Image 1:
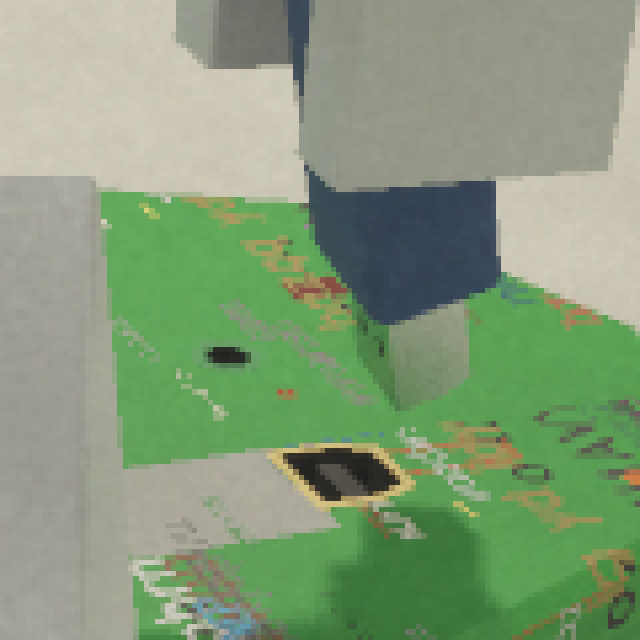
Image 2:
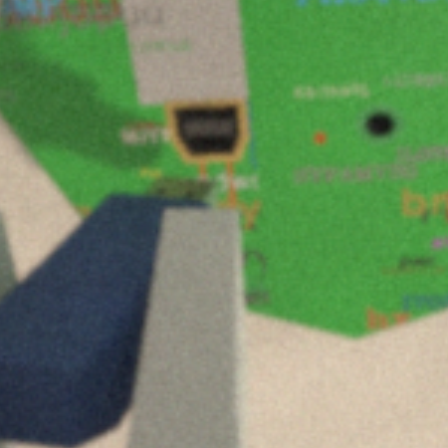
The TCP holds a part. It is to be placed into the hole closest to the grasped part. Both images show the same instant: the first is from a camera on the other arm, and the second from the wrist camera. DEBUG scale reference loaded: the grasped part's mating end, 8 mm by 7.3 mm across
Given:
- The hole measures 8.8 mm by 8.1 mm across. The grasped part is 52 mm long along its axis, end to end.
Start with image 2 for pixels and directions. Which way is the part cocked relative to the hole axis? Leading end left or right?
right
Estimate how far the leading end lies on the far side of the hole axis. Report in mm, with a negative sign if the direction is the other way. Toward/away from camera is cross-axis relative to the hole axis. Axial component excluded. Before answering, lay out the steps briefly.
Image 2: leading end at [189, 203], hole at [208, 131]
Image 1: leading end at [417, 371], hole at [344, 472]
Let g be the gap along the axis, d the offset away from image 2's camera, and s the offset to the right in image 2
s ≈ -1.2 mm
In image 2 it looks 9.7 mm out along the axis: 0.57 g + 0.82 d + 0.01 s = 9.7
In image 1 it looks 9.0 mm out along the axis: 0.89 g + 0.13 d + 0.44 s = 9.0
Solving: g = 10.0 mm, d = 4.9 mm
So: 4.9
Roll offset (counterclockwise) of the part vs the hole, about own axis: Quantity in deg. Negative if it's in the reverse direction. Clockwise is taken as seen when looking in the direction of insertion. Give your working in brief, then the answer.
Across its leading end, its midline runs from [160, 200] to [218, 206]
Matched to the hole, that would run from [160, 202] to [218, 205]
So it's rolled about 3° clockwise
So: -3
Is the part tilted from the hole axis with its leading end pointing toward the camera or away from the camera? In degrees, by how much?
15 degrees away
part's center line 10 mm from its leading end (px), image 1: [408, 280]
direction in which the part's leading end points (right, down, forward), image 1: [0.07, 0.73, 0.68]
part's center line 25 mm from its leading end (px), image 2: [125, 282]
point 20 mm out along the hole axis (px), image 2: [196, 224]
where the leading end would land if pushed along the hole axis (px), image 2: [195, 159]
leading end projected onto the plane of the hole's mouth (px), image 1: [404, 478]
